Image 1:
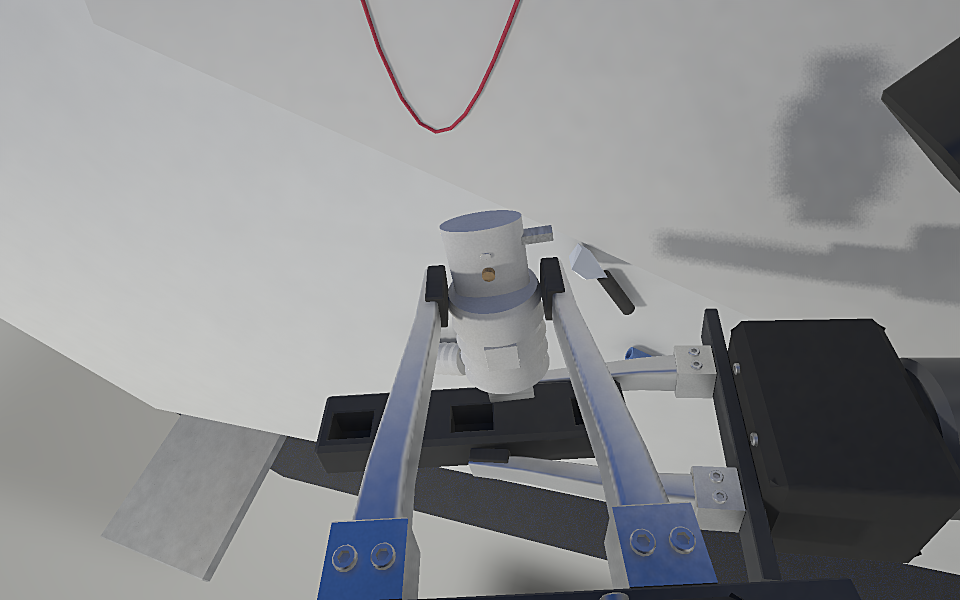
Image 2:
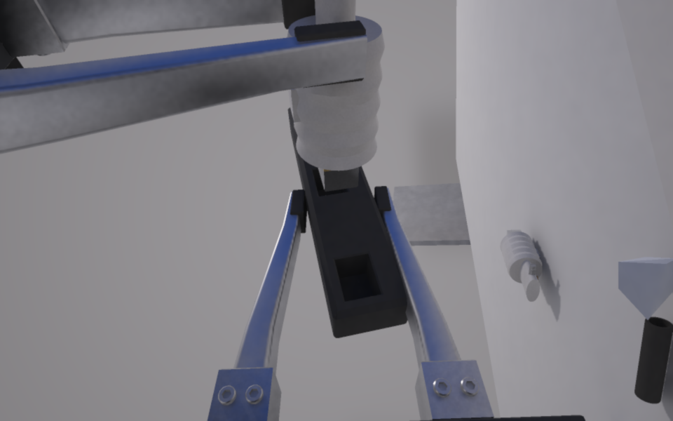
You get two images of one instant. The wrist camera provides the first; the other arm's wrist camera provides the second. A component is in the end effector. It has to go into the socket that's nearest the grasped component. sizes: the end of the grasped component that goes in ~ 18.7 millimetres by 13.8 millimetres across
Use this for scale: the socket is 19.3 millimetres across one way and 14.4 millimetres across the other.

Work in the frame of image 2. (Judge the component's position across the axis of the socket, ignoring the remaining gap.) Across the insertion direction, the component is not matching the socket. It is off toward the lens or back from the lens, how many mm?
Toward the lens, 18.4 mm.
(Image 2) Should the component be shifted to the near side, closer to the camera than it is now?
No
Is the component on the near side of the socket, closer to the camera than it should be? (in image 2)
Yes
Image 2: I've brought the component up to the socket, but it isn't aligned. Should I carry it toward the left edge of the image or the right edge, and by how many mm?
The left edge, 3.3 mm
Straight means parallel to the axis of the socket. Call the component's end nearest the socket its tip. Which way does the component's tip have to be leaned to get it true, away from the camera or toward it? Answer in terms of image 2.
Away
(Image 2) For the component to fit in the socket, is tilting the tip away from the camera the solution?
Yes
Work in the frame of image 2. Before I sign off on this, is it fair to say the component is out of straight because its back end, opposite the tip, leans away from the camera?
Yes
